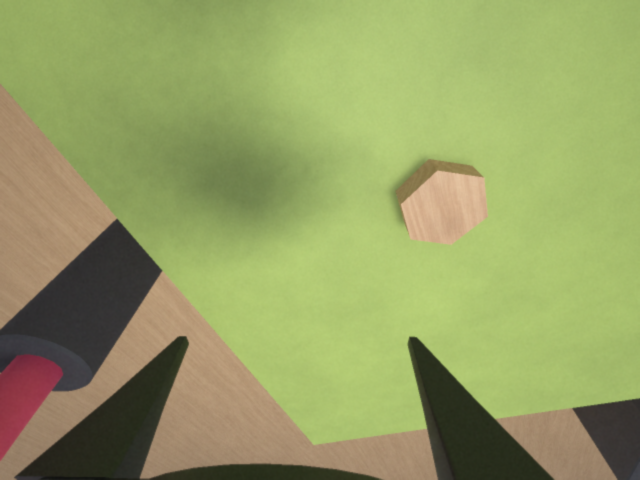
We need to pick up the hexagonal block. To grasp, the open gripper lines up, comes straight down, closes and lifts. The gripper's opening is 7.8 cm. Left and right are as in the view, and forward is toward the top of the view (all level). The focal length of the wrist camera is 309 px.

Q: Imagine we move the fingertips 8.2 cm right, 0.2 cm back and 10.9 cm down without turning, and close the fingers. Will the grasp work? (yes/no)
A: yes

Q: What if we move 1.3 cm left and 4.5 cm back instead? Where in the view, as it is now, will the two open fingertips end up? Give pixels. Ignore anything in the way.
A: (183, 403) and (360, 404)

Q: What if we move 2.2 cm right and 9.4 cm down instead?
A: (281, 208) and (410, 207)
